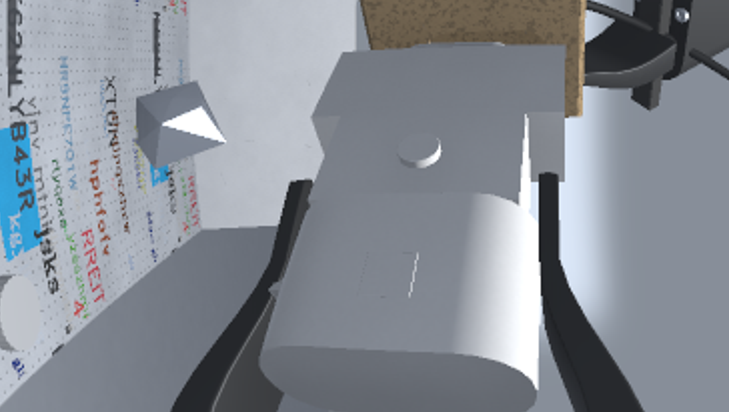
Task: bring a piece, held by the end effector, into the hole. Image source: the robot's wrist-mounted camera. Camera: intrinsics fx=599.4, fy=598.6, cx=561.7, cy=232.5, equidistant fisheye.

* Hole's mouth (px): (486, 53)
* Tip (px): (459, 63)
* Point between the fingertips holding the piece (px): (426, 192)
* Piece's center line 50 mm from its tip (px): (422, 226)
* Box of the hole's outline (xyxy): [425, 30, 547, 76]
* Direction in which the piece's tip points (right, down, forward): [0.01, -0.77, 0.64]
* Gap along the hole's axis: 0.30 cm
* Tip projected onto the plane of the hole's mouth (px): (460, 56)
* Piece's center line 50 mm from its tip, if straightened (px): (430, 225)
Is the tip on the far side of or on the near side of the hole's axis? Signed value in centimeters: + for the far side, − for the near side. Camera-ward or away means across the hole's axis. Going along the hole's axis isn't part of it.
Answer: +0.18
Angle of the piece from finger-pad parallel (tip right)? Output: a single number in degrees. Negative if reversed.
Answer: +2
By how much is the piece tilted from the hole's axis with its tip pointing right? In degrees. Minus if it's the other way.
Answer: +1
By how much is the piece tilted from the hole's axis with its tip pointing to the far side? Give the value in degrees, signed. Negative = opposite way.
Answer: -1
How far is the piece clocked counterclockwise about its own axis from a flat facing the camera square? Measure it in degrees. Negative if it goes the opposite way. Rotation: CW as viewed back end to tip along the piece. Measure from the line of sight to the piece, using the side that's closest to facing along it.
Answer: +17
